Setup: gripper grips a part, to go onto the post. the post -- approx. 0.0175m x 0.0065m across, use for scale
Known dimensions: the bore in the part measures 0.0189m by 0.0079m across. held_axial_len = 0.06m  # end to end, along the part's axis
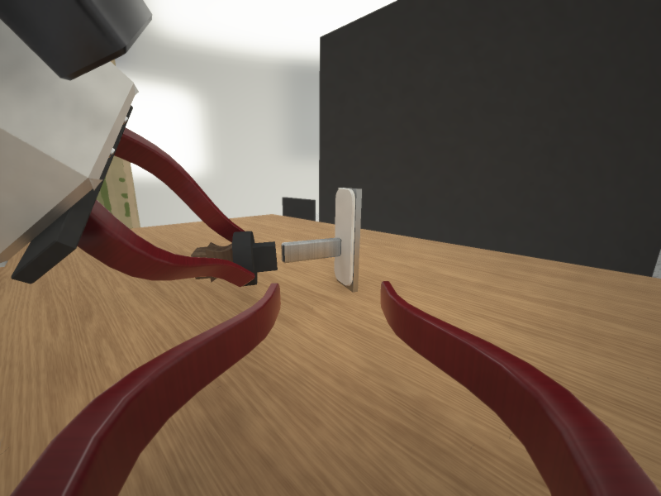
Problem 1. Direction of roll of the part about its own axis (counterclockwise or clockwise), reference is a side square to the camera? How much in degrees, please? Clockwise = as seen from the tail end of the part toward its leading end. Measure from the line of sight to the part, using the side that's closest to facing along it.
clockwise, 20°

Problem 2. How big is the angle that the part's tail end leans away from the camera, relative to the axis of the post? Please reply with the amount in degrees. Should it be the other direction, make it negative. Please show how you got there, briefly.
If it were straight, the part would be seen about 76° from end-on
It's seen about 91° from end-on
Its tail end leans 91 - 76 = 15° away from the camera, so its leading end points toward the camera
Final answer: +15

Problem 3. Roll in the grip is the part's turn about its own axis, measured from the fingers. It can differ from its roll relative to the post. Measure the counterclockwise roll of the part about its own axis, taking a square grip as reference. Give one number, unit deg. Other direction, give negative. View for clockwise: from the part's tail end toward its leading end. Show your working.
Across its leading end, its midline runs from (275, 243) to (277, 268)
Square in the fingers, that would run from (275, 246) to (277, 264)
So it's rolled about 29° counterclockwise
Final answer: +29

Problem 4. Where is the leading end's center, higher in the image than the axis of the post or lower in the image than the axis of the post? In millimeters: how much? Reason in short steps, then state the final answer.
Leading end at (276, 255), post at (281, 253)
Gap along the axis ≈ 6.0 mm
Pushed straight on, it lands at (283, 254)
Its miss has a component of 2.0 px down in the image
Scale that way ≈ 1.2 px/mm
Offset = 2.0 / 1.2 = 1.7 mm
Final answer: lower, 1.7 mm

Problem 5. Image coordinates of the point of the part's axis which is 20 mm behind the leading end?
(250, 258)

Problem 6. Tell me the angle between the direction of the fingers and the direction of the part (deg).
56°

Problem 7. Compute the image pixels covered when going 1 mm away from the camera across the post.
0.3

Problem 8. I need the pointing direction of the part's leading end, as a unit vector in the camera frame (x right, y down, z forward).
[0.98, -0.08, 0.19]

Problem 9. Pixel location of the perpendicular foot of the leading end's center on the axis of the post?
(274, 253)
